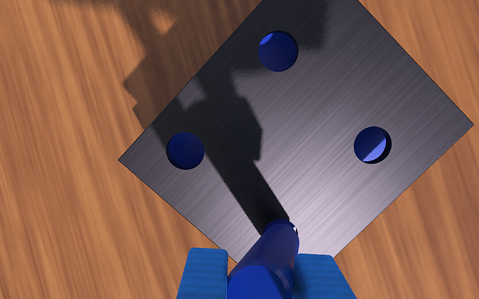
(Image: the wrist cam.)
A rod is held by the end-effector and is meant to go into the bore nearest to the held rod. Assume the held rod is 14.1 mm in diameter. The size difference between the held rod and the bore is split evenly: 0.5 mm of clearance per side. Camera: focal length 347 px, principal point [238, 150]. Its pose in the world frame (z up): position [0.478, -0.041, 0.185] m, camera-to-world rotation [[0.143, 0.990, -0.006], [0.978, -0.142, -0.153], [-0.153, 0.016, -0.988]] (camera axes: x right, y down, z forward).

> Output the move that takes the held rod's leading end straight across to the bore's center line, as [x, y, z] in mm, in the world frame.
[1.2, 0.4, -0.3]
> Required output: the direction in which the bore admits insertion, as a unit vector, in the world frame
[-0.18, -0.14, -0.97]
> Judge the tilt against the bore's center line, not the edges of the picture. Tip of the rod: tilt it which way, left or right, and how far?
7° to the left
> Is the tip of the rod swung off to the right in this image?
Yes.
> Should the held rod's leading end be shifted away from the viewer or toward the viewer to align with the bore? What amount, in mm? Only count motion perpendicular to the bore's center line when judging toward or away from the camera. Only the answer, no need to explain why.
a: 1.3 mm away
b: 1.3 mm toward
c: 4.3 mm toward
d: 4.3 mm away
a
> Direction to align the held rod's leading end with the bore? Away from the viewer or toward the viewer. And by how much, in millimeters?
Away, 1.3 mm
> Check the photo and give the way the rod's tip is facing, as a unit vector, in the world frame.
[0.11, 0.03, -0.99]
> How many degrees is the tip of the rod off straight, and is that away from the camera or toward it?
18°, away from the camera
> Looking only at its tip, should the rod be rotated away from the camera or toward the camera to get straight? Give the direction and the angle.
Toward the camera, 18°
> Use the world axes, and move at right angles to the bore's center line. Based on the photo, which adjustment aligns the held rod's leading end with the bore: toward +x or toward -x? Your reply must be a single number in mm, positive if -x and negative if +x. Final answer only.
-1.2
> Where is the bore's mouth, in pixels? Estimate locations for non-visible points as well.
[279, 236]
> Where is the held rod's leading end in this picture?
[281, 241]
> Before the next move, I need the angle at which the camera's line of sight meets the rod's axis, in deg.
11°
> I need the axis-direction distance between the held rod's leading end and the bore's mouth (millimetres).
7.2 mm
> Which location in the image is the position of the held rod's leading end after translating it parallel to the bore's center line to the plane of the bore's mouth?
[278, 233]
